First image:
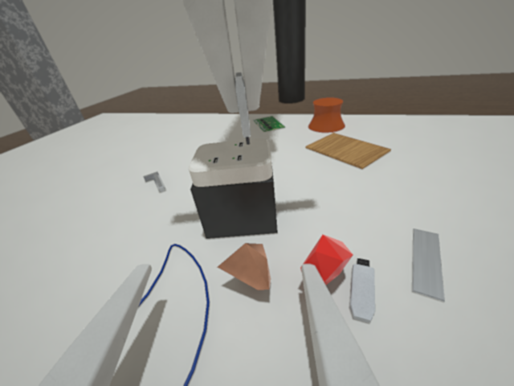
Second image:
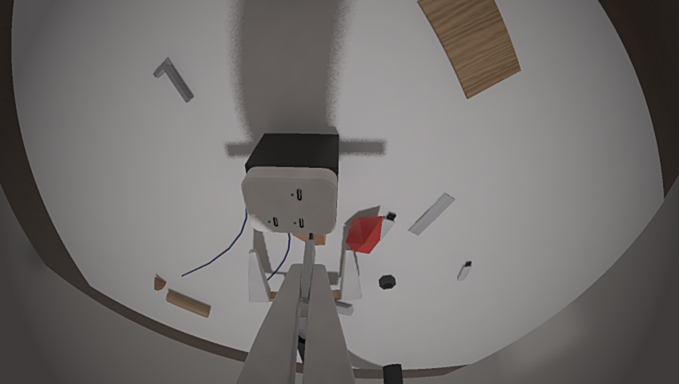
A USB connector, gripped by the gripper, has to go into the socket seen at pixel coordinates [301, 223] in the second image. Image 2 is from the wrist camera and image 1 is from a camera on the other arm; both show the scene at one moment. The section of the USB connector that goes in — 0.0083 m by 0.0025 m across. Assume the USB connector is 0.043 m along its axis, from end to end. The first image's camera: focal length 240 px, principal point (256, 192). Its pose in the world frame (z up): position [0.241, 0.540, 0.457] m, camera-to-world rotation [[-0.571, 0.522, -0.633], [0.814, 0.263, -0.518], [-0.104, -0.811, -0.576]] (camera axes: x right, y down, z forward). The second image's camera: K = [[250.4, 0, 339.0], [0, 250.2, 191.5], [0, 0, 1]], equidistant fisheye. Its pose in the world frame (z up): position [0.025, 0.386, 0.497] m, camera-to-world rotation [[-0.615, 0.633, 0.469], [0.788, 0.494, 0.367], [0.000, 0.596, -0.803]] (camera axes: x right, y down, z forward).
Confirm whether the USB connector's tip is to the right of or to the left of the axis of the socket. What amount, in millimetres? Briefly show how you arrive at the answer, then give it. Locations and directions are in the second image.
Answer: Tip at (311, 236), socket at (301, 223)
Gap along the axis ≈ 11.3 mm
Pushed straight in, it lands at (313, 223)
Its miss has a component of 11.7 px to the right
Scale that way ≈ 1.55 px/mm
Offset = 11.7 / 1.55 = 7.5 mm
So: 7.5 mm right

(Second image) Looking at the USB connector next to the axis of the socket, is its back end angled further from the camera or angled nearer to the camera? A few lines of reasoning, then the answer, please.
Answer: If it were straight, the USB connector would be seen about 47° from end-on
It's seen about 52° from end-on
Its back end leans 52 - 47 = 5° further from the camera, so its tip points nearer to the camera
So: Further

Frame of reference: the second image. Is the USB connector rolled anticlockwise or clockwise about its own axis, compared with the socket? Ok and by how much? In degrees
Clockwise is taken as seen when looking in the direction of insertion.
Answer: 2 deg anticlockwise

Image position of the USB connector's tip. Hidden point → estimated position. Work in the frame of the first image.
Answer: (248, 142)

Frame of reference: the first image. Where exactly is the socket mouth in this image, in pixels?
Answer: (239, 157)

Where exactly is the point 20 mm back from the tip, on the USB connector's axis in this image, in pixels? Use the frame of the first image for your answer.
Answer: (244, 113)

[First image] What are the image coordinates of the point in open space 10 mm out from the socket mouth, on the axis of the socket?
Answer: (237, 144)

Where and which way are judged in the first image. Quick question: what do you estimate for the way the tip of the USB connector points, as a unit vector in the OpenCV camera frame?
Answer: [0.10, 0.76, 0.64]

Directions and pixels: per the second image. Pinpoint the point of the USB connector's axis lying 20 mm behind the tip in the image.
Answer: (309, 264)

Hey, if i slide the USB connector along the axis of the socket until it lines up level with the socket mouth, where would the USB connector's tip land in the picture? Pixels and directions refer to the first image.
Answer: (250, 157)
